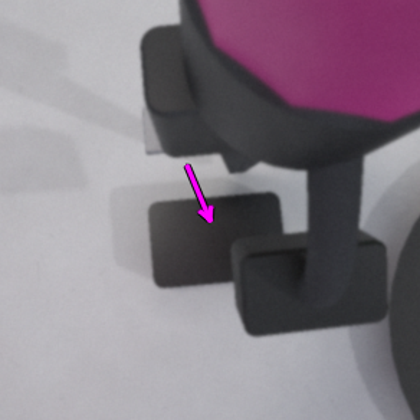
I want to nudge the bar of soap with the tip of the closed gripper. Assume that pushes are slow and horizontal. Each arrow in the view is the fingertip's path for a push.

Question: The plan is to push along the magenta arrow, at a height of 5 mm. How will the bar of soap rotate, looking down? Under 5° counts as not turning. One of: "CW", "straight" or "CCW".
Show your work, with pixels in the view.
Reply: The push goes from (187, 166) to (210, 220).
In the view, it goes mostly down.
The center of mass is at (216, 239).
The push's line passes through the center of mass.
Pushing down, through the center of mass, slides it with almost no turn.
Answer: straight
